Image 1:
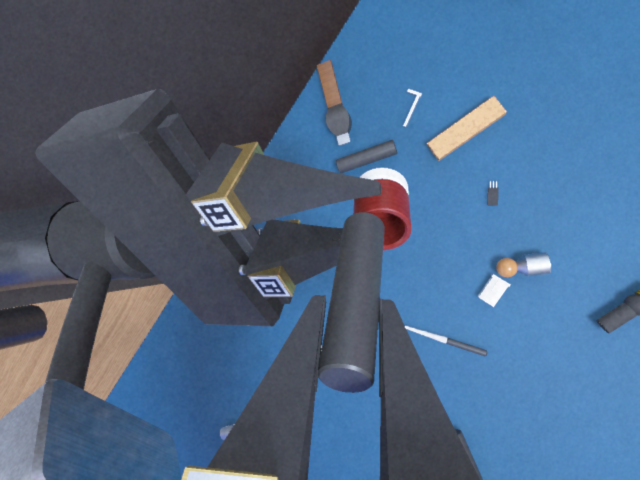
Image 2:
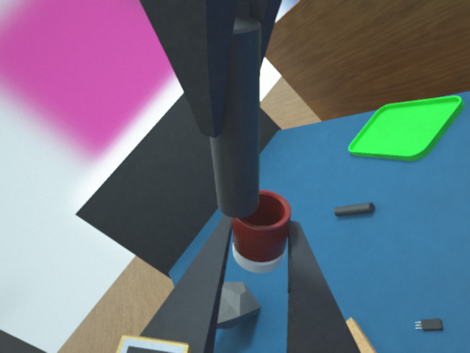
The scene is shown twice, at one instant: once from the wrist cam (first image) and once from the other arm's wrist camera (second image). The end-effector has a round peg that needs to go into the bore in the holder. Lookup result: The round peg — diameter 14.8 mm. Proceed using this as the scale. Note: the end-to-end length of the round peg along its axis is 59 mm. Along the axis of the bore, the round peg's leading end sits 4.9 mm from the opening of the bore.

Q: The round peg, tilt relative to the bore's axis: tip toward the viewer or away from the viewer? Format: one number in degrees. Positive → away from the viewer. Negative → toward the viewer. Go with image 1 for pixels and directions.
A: 1.1

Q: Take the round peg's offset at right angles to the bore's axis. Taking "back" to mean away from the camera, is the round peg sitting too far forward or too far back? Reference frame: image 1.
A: too far forward

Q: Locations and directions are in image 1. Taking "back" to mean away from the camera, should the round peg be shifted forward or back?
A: back

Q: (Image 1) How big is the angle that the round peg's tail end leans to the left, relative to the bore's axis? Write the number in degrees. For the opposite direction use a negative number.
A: 3.5

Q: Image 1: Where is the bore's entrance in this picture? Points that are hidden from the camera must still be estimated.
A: (381, 231)

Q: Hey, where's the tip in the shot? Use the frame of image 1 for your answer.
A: (364, 226)

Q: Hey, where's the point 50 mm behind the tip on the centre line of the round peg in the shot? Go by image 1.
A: (348, 349)

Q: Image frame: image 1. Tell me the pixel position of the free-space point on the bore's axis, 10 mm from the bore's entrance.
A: (381, 250)

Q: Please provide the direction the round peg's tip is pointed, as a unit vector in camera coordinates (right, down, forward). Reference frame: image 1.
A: [0.16, -0.70, 0.70]

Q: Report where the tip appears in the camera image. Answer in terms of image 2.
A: (238, 204)

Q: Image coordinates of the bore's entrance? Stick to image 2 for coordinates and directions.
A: (261, 207)

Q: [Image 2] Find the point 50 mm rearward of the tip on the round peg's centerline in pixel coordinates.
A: (231, 62)

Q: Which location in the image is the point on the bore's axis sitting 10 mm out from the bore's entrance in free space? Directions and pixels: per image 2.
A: (263, 187)

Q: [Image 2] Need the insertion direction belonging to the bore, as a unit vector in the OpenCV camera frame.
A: [0.00, 0.80, 0.60]

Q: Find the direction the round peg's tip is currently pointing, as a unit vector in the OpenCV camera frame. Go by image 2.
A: [0.05, 0.77, 0.64]

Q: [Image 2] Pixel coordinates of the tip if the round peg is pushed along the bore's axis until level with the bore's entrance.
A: (238, 213)

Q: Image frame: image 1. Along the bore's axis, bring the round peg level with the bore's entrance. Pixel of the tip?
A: (364, 217)
